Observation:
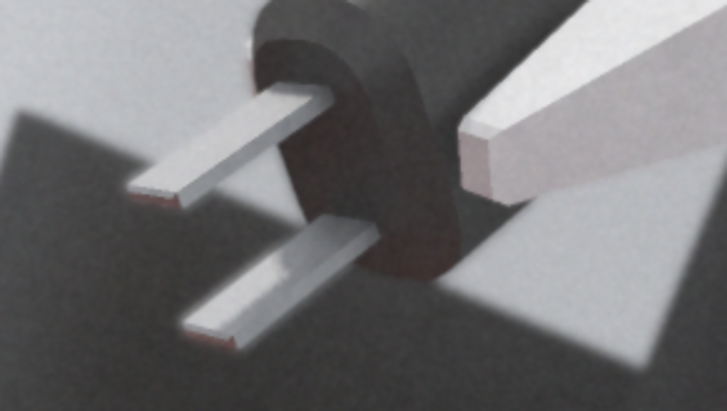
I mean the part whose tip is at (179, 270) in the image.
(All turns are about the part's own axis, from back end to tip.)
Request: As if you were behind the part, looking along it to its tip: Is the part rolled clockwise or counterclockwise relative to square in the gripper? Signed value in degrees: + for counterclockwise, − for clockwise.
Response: -12.8

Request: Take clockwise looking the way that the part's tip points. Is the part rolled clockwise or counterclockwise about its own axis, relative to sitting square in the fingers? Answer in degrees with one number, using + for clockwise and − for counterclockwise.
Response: 12.8

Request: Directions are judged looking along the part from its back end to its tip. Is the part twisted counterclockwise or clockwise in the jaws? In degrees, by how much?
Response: clockwise, 12.8°

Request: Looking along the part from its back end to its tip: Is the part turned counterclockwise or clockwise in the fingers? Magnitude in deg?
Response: clockwise, 12.8°
